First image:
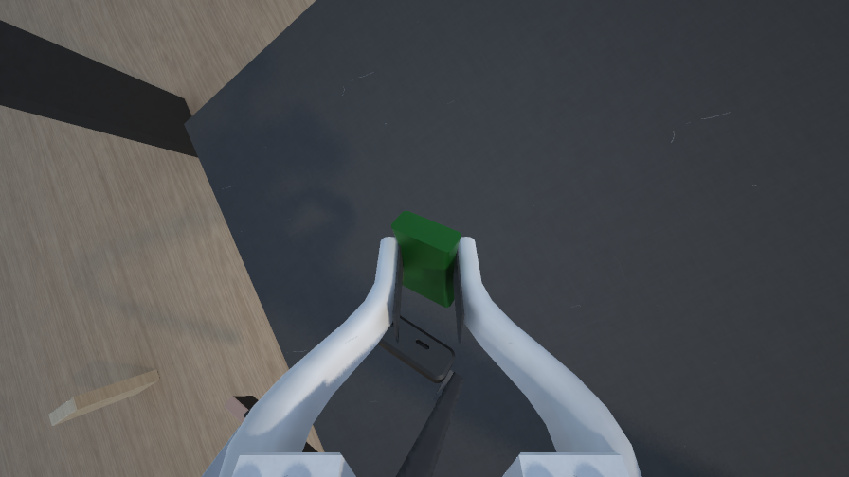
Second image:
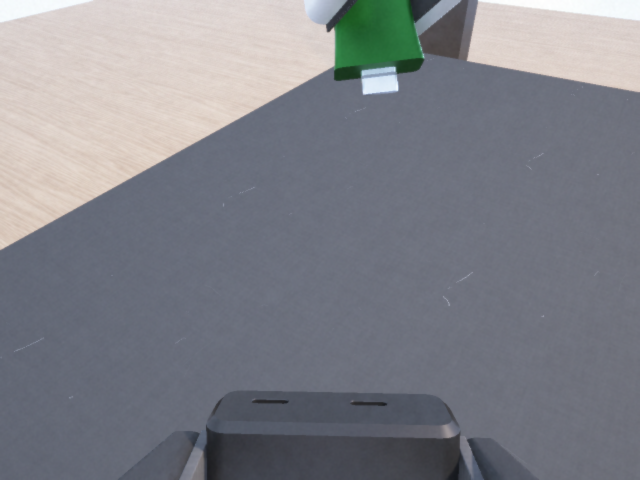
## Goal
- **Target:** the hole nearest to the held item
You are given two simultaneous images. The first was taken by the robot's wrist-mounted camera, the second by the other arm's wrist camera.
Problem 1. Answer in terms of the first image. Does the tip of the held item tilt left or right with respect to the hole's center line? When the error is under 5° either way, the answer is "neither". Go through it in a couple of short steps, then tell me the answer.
Tip at (430, 295)
30 mm back along its center line: (426, 241)
If it were straight, that would be at (431, 255)
The difference has a component of 5.4 px left
At about 3.6 px/mm, that's 5.4 / 3.6 = 1.5 mm
Its back end leans asin(1.5 / 30) = 3° that way, so its tip points right
Final answer: neither

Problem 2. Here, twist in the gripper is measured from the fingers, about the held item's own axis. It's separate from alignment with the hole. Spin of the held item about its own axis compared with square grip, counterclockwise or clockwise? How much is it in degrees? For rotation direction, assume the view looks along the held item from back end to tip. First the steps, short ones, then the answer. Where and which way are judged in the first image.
Across its tip, its midline runs from (421, 290) to (439, 299)
Square in the fingers, that would run from (419, 295) to (440, 294)
So it's rolled about 32° clockwise
Final answer: clockwise, 32°

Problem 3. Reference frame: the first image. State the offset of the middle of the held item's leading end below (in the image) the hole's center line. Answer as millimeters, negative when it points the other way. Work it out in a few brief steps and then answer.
Tip at (430, 295), hole at (422, 344)
Gap along the axis ≈ 67.4 mm
Pushed straight in, it lands at (428, 340)
Its miss has a component of 3.5 px up in the image
Scale that way ≈ 1.92 px/mm
Offset = 3.5 / 1.92 = 1.8 mm
Final answer: -1.8

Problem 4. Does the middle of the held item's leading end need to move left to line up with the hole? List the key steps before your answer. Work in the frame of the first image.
Tip at (430, 295), hole at (422, 344)
Gap along the axis ≈ 67.4 mm
Pushed straight in, it lands at (428, 340)
Its miss has a component of 5.8 px right
Scale that way ≈ 1.88 px/mm
Offset = 5.8 / 1.88 = 3.1 mm
Final answer: yes

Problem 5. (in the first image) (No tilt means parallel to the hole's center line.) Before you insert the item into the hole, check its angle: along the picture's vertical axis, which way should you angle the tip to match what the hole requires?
Up

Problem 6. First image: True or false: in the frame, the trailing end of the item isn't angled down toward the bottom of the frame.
True
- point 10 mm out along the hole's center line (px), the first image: (422, 339)
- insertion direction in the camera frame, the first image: [0.00, 0.51, 0.86]
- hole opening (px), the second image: (368, 403)
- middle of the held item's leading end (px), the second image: (380, 93)
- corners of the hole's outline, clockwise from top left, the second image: (350, 400), (386, 401), (387, 405), (350, 404)
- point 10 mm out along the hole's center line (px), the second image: (369, 359)
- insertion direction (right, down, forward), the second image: [-0.01, 1.00, 0.10]
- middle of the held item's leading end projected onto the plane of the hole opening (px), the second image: (374, 396)

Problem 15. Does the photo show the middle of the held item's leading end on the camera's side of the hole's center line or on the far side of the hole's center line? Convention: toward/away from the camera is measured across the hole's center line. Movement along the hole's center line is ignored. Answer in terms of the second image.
far side

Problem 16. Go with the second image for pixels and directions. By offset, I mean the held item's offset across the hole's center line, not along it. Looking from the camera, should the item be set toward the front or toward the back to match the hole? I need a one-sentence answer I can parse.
It should be set toward the front.

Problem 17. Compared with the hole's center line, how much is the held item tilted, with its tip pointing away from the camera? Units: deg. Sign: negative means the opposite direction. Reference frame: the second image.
-5

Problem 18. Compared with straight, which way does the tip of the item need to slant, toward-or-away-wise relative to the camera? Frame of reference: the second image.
Away from the camera

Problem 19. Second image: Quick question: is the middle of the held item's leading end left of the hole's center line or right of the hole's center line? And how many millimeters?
right, 1.3 mm

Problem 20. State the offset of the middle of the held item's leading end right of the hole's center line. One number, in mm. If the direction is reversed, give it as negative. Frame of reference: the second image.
1.3
